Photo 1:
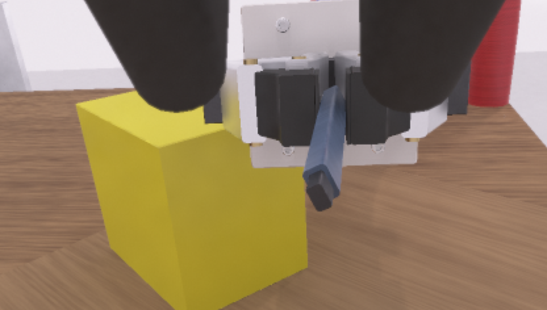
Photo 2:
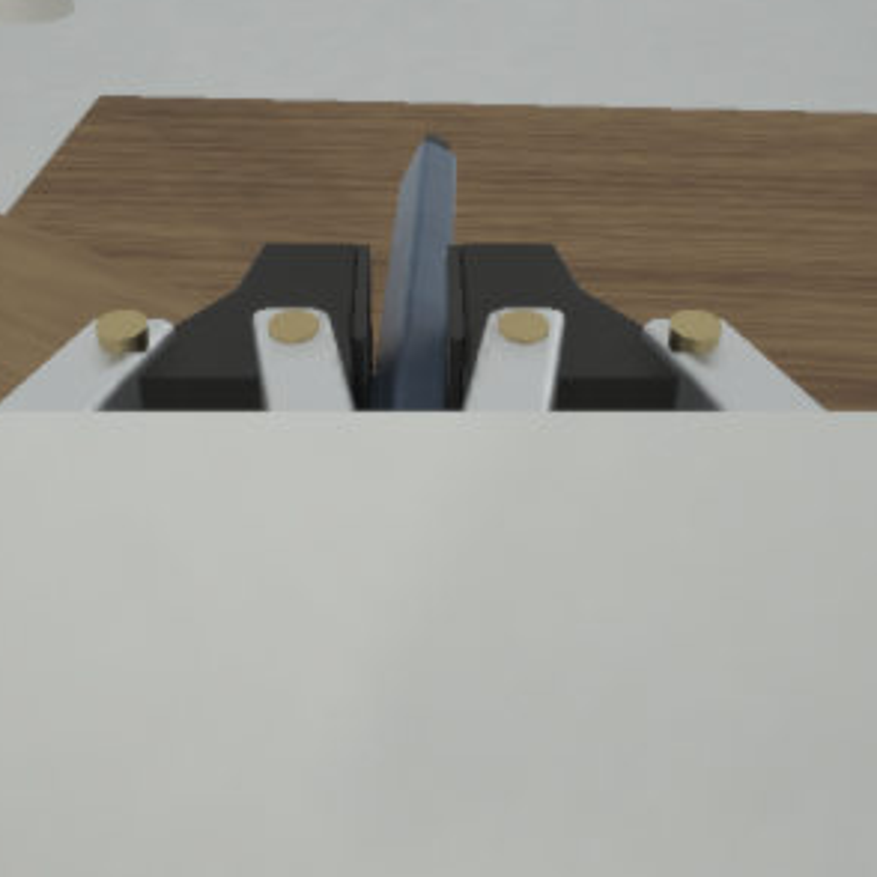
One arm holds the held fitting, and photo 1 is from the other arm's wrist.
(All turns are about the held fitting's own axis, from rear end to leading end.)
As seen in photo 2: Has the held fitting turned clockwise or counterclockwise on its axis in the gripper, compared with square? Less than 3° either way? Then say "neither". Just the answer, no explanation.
Clockwise
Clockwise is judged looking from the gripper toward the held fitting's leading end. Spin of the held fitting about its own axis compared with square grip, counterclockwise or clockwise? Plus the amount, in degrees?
26° clockwise
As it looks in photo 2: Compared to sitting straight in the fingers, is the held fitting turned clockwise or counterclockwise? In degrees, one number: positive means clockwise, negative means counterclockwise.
26
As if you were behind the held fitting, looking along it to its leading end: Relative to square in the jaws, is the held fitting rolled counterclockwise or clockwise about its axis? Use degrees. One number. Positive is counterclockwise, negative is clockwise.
-26
